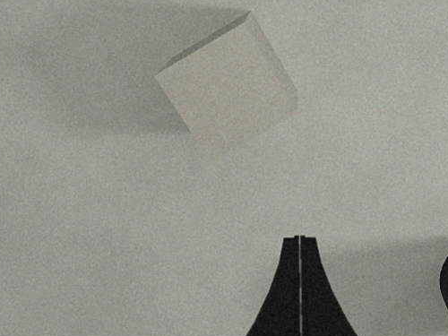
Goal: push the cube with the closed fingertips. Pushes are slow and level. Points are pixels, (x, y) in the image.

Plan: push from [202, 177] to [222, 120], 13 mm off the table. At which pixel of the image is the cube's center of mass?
[231, 83]

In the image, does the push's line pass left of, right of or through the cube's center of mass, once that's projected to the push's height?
Through it

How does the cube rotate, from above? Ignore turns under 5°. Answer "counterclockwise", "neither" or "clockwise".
neither
